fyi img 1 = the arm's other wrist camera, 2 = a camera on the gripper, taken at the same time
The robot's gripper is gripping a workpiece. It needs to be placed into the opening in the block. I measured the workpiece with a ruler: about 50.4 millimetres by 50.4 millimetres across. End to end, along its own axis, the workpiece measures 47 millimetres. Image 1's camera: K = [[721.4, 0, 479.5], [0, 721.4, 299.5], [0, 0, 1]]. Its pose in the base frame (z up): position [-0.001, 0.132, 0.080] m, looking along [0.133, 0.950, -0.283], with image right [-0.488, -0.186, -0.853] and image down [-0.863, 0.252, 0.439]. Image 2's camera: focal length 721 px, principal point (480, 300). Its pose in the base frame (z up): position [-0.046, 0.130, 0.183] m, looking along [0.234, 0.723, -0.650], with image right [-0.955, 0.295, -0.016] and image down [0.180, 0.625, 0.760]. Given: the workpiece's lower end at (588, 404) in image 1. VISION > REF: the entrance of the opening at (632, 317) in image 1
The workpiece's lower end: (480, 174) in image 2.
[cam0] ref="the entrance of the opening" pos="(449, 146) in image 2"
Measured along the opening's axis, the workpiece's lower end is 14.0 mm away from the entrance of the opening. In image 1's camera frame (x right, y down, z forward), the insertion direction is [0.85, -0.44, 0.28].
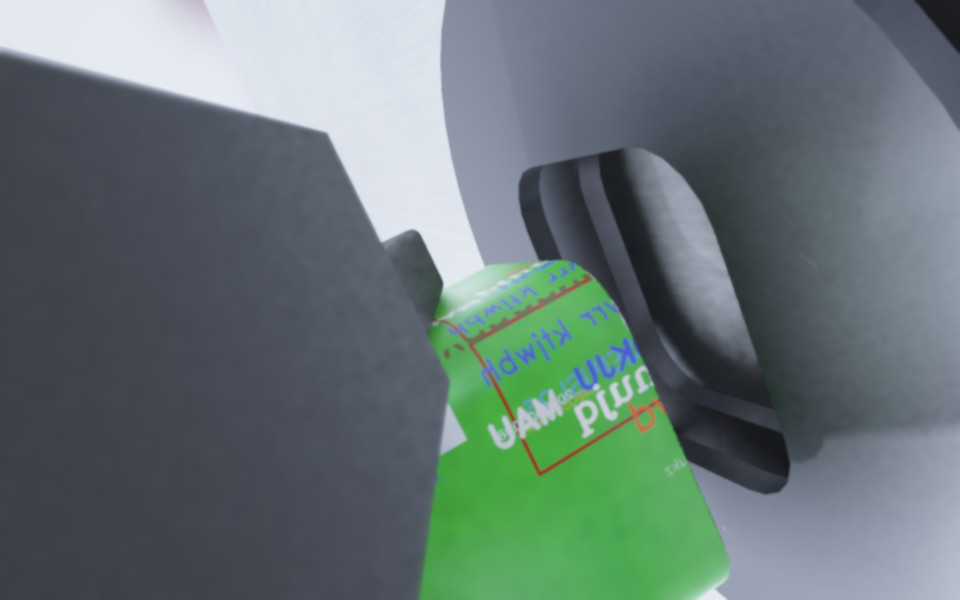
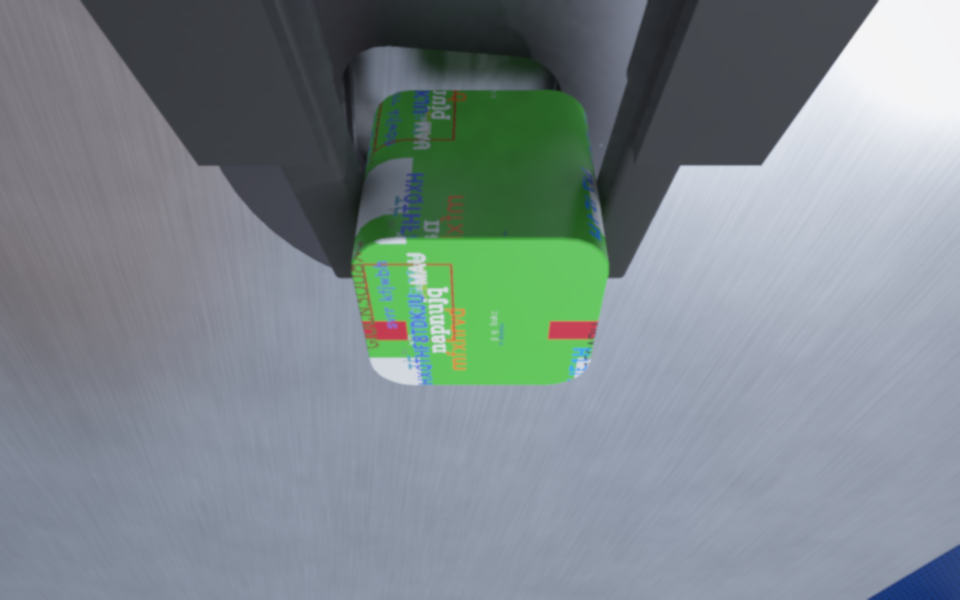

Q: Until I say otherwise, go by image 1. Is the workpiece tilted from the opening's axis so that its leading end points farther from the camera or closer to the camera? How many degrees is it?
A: 2° closer

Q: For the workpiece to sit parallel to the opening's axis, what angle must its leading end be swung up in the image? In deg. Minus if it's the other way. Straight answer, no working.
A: 0

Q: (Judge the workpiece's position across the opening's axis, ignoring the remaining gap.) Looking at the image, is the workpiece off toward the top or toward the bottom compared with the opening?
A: It's off toward the bottom of the image.

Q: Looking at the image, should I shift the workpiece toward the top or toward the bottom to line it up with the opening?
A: Shift it toward the top of the image.

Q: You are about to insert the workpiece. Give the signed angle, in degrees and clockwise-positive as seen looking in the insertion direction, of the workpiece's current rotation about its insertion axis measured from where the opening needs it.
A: -4°

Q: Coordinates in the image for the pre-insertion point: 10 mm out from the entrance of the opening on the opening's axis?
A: (582, 345)

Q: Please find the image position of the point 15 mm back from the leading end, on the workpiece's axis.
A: (509, 452)

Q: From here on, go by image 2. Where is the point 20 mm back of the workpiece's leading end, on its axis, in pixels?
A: (480, 230)

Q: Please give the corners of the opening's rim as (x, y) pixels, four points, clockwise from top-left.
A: (337, 42), (570, 60), (538, 228), (350, 215)

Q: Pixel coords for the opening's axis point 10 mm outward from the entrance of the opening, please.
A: (447, 170)

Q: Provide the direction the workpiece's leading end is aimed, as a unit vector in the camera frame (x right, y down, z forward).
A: [0.00, -0.78, 0.63]

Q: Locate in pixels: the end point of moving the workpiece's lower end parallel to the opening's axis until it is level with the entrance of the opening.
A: (480, 140)

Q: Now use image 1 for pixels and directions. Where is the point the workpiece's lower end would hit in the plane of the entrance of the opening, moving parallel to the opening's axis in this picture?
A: (657, 363)

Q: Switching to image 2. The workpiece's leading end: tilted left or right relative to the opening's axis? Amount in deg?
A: 1° left
